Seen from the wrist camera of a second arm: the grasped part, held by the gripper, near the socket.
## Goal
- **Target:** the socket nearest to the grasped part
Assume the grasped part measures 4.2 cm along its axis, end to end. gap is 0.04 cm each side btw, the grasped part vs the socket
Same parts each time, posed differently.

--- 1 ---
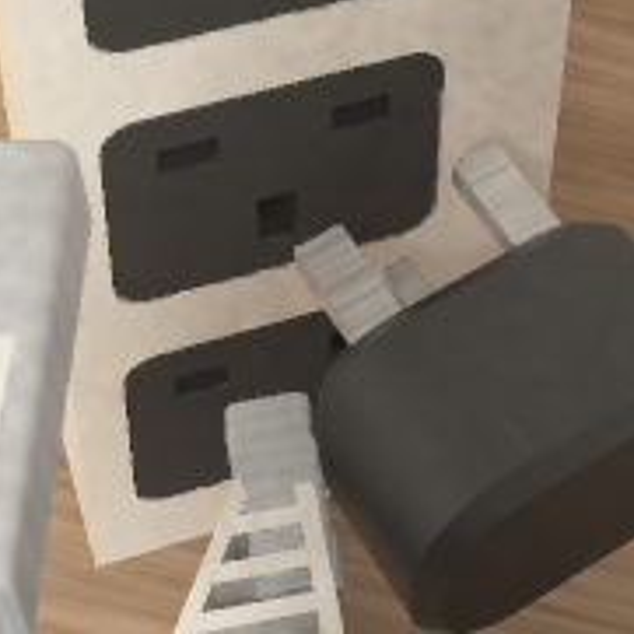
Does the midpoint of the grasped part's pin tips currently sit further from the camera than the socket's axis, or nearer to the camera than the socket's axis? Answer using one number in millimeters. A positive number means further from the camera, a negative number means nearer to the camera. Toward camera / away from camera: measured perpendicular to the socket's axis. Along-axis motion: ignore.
2.2

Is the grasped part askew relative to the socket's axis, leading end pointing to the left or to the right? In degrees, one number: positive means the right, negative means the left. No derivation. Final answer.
-13

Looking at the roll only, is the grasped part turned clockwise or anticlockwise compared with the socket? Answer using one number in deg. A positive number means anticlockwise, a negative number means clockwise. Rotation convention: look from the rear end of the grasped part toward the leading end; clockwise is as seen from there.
2

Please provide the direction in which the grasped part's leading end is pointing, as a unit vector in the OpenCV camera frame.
[-0.55, -0.61, 0.56]

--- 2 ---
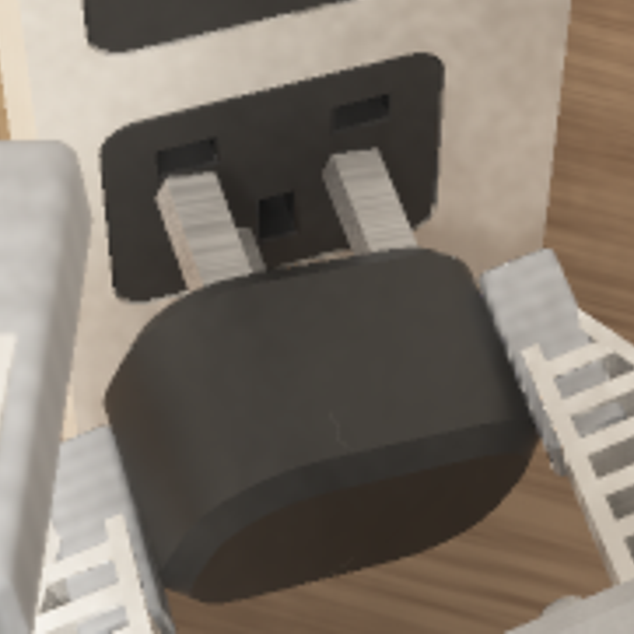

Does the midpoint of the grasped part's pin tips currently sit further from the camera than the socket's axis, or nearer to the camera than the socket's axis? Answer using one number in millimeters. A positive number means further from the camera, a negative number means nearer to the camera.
-2.6

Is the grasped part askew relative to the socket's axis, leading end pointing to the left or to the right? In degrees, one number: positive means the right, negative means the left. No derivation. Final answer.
-1

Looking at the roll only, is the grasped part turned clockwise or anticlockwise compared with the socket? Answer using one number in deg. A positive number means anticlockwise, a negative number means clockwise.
-18

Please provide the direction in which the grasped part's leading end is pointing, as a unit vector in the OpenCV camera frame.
[-0.38, -0.76, 0.53]
